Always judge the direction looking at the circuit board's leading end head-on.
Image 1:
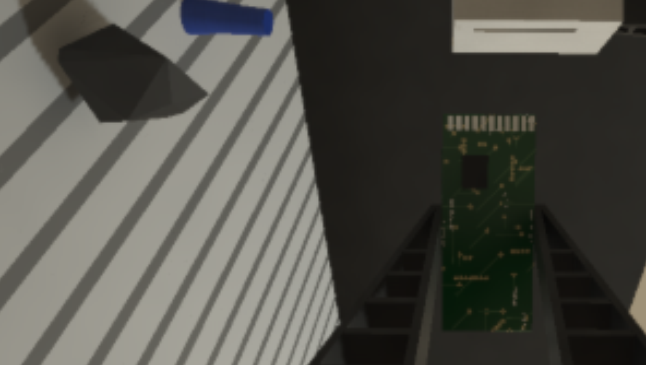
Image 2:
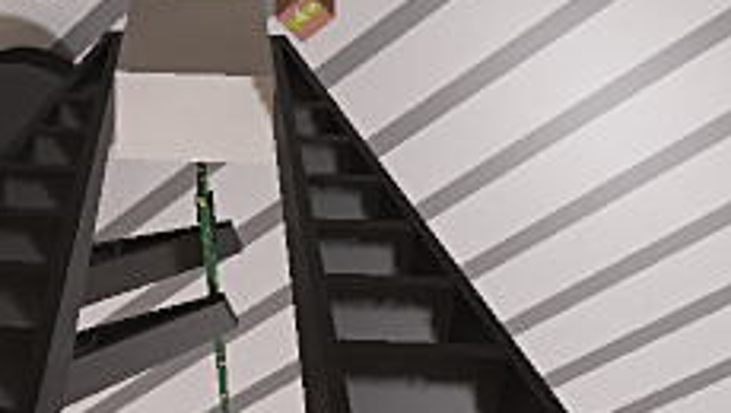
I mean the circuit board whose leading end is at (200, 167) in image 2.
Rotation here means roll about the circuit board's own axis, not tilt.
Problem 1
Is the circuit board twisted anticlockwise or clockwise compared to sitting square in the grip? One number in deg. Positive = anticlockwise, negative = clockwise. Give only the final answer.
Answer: 6
